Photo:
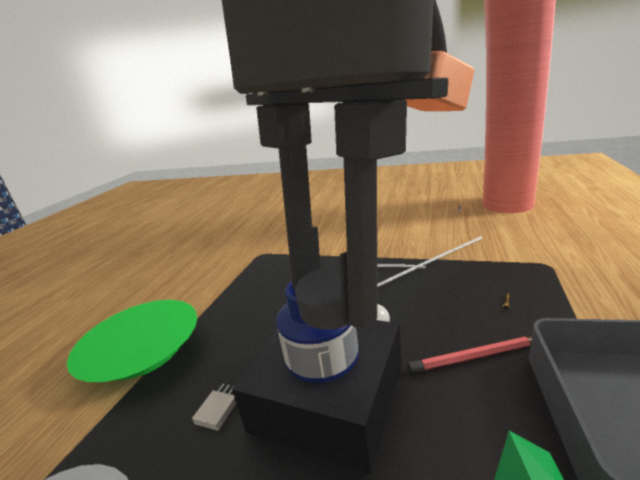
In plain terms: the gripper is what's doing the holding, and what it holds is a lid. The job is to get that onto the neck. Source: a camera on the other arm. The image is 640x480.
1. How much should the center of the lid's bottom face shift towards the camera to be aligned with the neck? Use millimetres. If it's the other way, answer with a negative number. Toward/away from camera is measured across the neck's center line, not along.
-30.0
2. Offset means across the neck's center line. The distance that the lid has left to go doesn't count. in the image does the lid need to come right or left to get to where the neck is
left
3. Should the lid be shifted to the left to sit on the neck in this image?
Yes
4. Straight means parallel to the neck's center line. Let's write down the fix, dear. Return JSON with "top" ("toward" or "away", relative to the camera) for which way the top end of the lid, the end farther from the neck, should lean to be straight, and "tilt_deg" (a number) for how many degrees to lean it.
{"top": "away", "tilt_deg": 3.2}
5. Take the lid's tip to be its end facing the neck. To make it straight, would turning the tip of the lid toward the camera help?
Yes
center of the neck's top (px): (310, 286)
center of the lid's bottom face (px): (332, 307)
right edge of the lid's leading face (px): (364, 301)
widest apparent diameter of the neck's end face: 49 px
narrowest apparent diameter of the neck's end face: 26 px
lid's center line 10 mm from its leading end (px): (329, 292)
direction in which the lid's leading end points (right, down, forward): [0.15, 0.87, 0.47]
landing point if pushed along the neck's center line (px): (332, 311)
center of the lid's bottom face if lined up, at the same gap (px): (309, 282)
